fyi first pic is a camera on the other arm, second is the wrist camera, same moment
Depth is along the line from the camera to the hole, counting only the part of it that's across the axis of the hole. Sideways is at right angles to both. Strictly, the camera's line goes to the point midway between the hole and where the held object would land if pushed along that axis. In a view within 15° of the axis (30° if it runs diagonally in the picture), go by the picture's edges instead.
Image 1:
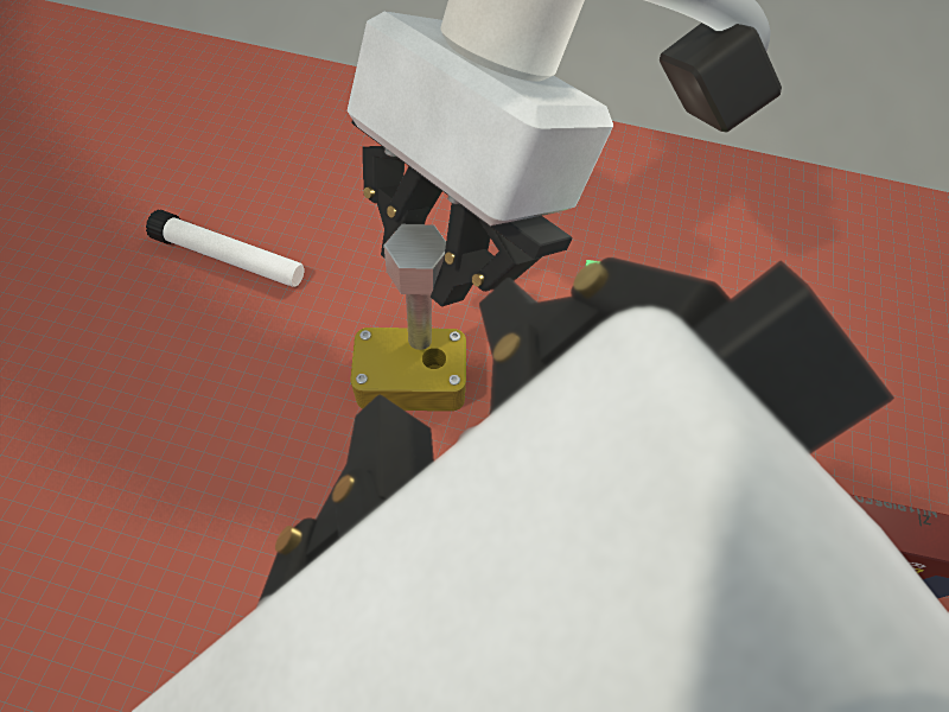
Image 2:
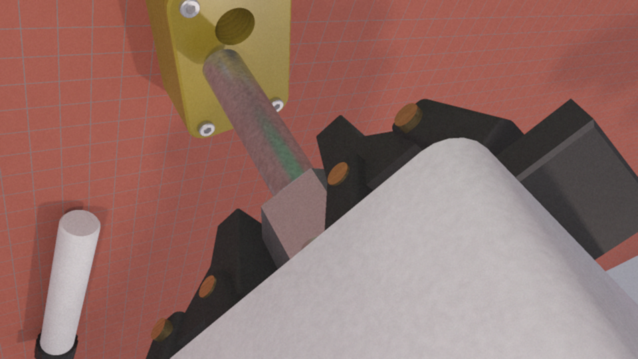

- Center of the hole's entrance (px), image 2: (235, 26)
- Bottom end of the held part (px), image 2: (222, 66)
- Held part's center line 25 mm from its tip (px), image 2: (259, 127)

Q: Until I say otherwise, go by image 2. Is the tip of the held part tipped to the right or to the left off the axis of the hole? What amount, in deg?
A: 1° right

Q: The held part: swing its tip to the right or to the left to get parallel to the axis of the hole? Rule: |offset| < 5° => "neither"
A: neither
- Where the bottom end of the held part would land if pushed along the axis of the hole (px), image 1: (420, 346)
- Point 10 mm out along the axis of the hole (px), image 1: (433, 348)
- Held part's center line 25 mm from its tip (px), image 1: (419, 309)
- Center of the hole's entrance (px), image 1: (434, 358)
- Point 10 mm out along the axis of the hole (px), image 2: (251, 48)
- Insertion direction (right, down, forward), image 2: [-0.49, -0.70, 0.52]
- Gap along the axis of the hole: 6.0 mm
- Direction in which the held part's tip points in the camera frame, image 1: [-0.05, 0.52, 0.85]
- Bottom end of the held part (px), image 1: (420, 339)

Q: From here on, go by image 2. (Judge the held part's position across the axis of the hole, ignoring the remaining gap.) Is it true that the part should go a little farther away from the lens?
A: No

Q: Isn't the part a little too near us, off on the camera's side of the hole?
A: No
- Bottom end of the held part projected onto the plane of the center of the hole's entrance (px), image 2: (213, 53)

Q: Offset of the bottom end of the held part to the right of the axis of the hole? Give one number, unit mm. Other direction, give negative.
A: -9.0

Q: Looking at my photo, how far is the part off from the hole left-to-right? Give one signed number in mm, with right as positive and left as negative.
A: -9.0 mm

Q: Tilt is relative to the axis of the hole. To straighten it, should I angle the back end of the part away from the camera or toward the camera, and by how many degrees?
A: Away from the camera, 2 degrees

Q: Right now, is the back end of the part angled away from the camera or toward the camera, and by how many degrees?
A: Toward the camera, 2 degrees
